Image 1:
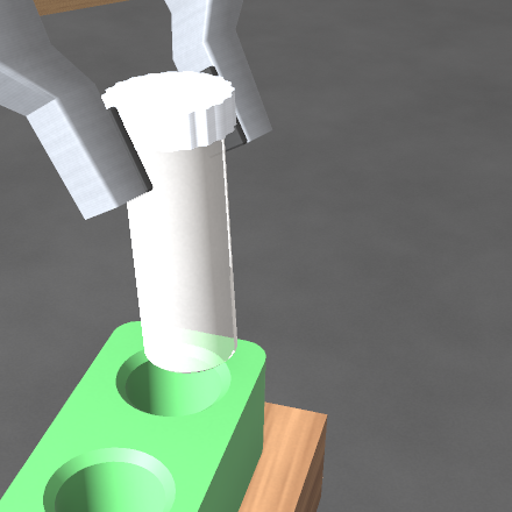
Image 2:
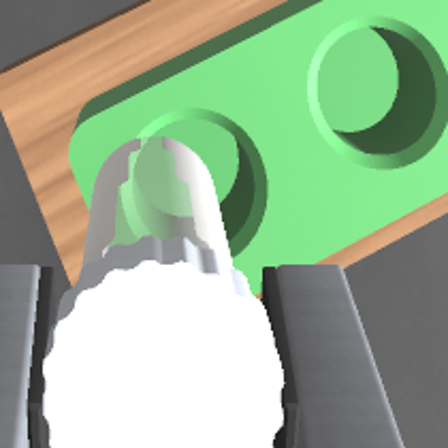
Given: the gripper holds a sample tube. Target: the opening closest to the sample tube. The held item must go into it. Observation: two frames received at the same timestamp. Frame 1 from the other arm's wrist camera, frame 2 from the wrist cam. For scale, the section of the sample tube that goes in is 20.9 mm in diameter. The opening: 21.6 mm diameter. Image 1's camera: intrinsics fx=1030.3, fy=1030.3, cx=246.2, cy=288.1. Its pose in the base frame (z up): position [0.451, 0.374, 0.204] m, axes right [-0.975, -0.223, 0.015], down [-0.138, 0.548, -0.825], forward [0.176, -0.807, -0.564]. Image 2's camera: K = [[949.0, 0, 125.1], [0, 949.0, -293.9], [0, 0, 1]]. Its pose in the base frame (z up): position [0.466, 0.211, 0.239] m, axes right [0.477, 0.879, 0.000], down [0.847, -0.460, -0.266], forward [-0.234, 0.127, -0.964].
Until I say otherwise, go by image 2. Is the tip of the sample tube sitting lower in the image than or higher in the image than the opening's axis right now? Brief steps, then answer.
Tip at (153, 199), opening at (194, 187)
Gap along the axis ≈ 3.4 mm
Pushed straight in, it lands at (153, 195)
Its miss has a component of 8.0 px down in the image
Scale that way ≈ 6.34 px/mm
Offset = 8.0 / 6.34 = 1.3 mm
So: Lower

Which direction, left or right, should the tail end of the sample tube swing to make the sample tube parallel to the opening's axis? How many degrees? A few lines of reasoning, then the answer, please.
Tip at (153, 199)
50 mm back along its center line: (160, 344)
If it were straight, that would be at (165, 298)
The difference has a component of 5.7 px left
At about 8.45 px/mm, that's 5.7 / 8.45 = 0.7 mm
Its tail end leans asin(0.7 / 50) = 1° that way, so its tip points right
So: 1° right

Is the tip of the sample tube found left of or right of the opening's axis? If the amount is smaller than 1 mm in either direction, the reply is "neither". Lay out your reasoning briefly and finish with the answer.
Tip at (153, 199), opening at (194, 187)
Gap along the axis ≈ 3.4 mm
Pushed straight in, it lands at (153, 195)
Its miss has a component of 41.1 px left
Scale that way ≈ 5.77 px/mm
Offset = 41.1 / 5.77 = 7.1 mm
So: Left

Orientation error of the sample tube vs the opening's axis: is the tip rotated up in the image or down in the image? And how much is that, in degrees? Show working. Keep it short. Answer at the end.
Tip at (153, 199)
50 mm back along its center line: (160, 344)
If it were straight, that would be at (165, 298)
The difference has a component of 46.7 px down in the image
At about 9.6 px/mm, that's 46.7 / 9.6 = 4.9 mm
Its tail end leans asin(4.9 / 50) = 6° that way, so its tip points up in the image
So: 6° up
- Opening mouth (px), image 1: (173, 378)
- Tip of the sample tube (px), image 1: (191, 349)
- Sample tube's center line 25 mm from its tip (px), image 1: (182, 251)
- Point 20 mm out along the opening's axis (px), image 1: (171, 304)
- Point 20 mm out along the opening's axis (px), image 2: (203, 216)
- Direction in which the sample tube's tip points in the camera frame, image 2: [0.01, 0.17, 0.99]
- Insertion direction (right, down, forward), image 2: [0.00, 0.27, 0.96]
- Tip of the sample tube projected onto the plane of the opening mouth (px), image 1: (191, 361)
